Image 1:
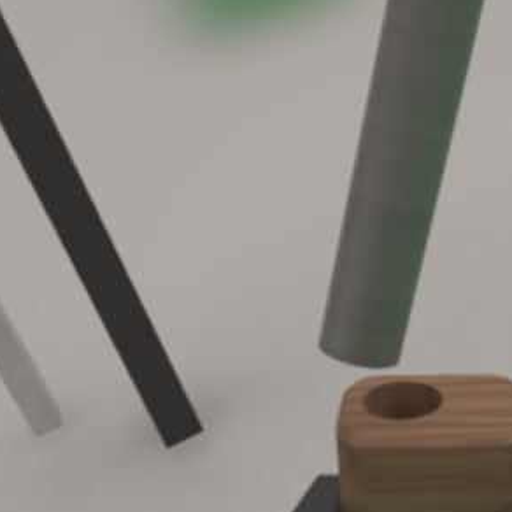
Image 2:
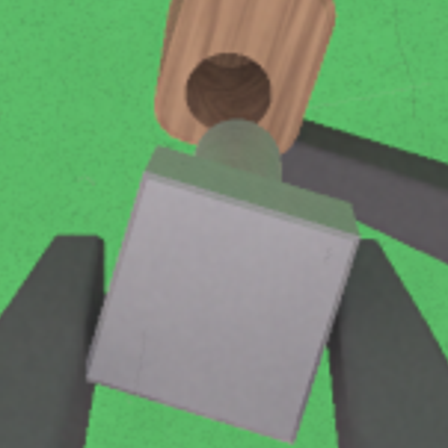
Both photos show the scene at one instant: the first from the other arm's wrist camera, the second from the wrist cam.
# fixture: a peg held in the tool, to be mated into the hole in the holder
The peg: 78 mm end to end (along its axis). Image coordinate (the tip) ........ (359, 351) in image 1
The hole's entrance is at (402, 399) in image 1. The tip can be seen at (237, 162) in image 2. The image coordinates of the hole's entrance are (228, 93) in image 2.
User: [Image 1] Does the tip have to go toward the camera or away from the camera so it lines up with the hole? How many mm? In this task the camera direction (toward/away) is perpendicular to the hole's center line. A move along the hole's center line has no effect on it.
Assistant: 2.6 mm away
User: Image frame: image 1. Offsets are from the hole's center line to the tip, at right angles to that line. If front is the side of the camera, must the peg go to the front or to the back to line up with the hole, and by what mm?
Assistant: To the back, 2.6 mm.
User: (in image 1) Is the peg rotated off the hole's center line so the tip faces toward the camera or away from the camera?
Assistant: Toward
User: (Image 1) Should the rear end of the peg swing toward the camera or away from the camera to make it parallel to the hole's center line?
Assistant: Toward
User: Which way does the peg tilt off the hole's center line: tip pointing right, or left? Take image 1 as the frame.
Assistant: Left
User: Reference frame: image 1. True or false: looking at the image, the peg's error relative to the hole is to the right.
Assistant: False
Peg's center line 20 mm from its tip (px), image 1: (388, 218)
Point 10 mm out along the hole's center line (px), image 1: (400, 339)
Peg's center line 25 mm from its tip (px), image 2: (233, 195)
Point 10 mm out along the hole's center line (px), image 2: (227, 120)
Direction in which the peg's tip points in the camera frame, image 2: [0.06, -0.09, 0.99]
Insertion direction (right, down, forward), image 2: [0.04, -0.35, 0.94]
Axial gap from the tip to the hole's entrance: 9.6 mm
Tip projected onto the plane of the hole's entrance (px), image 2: (237, 135)
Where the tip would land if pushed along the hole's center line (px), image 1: (362, 409)
